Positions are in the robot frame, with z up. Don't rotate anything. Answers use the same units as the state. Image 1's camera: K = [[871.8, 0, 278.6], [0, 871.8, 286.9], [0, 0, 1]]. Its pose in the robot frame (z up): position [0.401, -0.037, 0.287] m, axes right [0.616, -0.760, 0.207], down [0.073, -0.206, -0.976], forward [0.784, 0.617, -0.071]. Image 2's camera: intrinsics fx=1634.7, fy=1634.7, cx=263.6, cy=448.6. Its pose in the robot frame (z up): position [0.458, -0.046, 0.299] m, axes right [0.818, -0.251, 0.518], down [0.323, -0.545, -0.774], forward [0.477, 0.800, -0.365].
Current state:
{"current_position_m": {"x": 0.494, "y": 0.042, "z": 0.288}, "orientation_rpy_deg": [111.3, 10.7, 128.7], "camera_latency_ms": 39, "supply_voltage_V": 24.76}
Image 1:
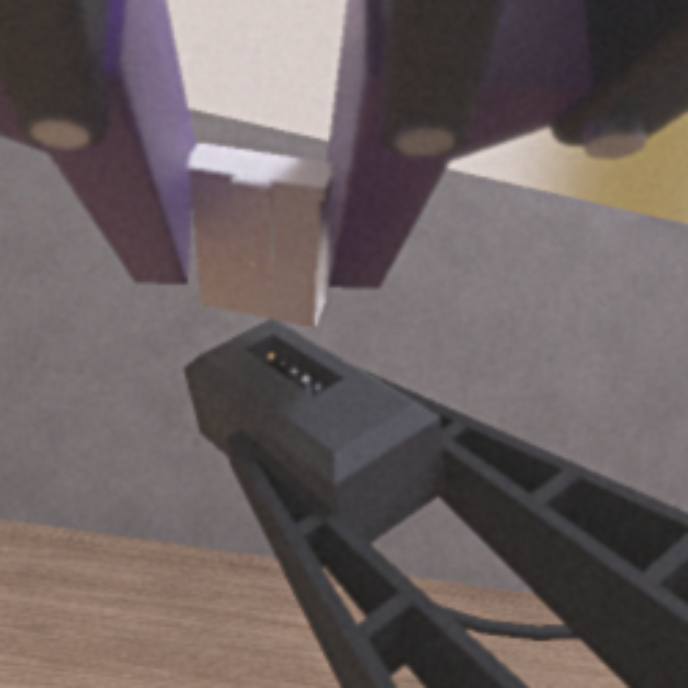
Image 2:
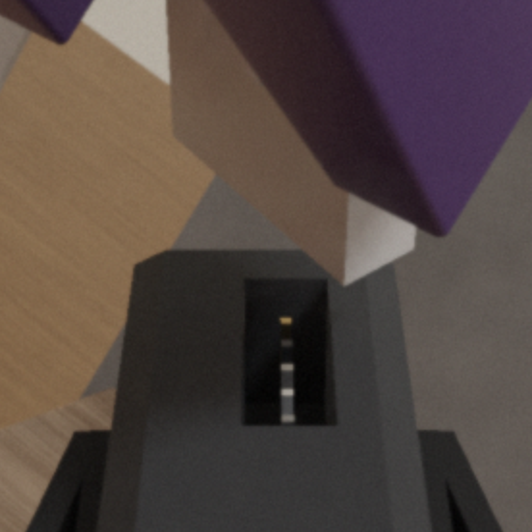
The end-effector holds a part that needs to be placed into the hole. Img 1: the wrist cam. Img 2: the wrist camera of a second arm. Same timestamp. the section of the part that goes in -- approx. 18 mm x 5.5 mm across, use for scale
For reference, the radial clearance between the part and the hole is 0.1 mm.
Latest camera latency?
39 ms
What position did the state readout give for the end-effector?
{"x": 0.494, "y": 0.042, "z": 0.288}
